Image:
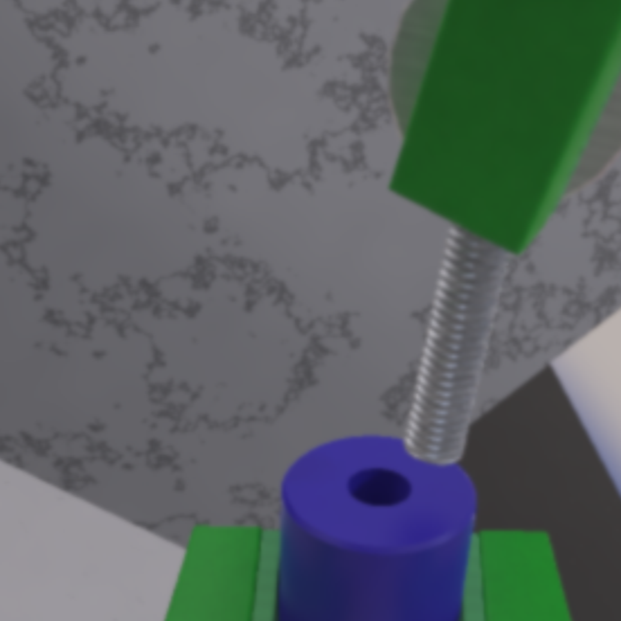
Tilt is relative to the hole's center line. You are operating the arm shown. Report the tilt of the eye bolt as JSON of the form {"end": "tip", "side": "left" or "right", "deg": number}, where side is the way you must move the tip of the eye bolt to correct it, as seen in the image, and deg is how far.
{"end": "tip", "side": "right", "deg": 5}
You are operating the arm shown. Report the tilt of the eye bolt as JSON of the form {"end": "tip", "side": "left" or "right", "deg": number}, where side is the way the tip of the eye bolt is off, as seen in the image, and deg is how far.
{"end": "tip", "side": "left", "deg": 5}
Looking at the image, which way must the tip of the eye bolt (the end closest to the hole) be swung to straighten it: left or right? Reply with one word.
right
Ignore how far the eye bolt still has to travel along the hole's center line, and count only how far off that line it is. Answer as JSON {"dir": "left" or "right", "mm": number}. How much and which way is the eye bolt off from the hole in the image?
{"dir": "right", "mm": 4}
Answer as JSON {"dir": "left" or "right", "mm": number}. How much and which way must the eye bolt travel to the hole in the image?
{"dir": "left", "mm": 4}
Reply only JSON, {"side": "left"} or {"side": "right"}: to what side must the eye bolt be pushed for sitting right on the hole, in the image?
{"side": "left"}
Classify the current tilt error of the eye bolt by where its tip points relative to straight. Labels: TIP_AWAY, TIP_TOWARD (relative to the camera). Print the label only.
TIP_TOWARD
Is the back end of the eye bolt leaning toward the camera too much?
No
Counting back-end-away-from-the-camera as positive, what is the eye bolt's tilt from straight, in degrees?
4 degrees
